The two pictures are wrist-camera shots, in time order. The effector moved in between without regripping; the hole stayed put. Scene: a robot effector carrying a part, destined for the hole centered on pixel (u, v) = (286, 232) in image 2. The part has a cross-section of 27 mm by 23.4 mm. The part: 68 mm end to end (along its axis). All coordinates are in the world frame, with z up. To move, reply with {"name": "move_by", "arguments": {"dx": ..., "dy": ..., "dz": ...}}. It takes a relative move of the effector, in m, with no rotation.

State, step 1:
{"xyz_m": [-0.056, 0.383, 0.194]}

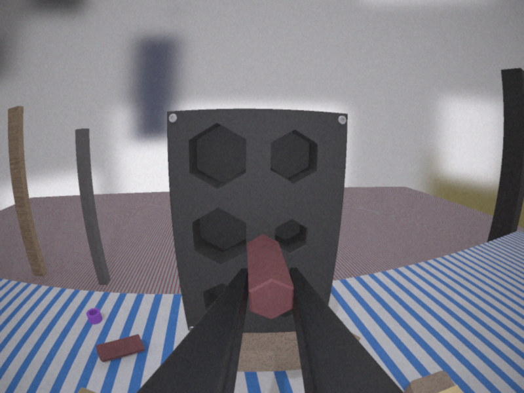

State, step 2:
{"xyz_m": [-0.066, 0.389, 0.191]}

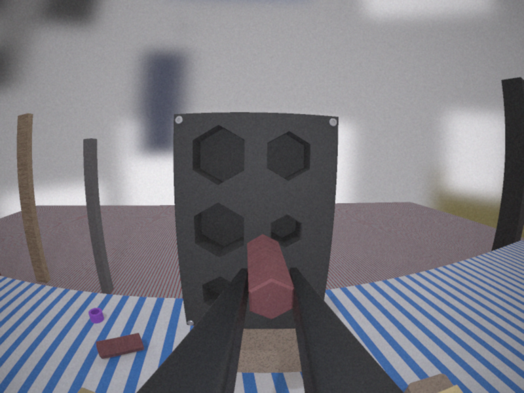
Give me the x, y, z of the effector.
[-0.066, 0.389, 0.191]
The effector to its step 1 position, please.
{"name": "move_by", "arguments": {"dx": 0.010, "dy": -0.006, "dz": 0.003}}
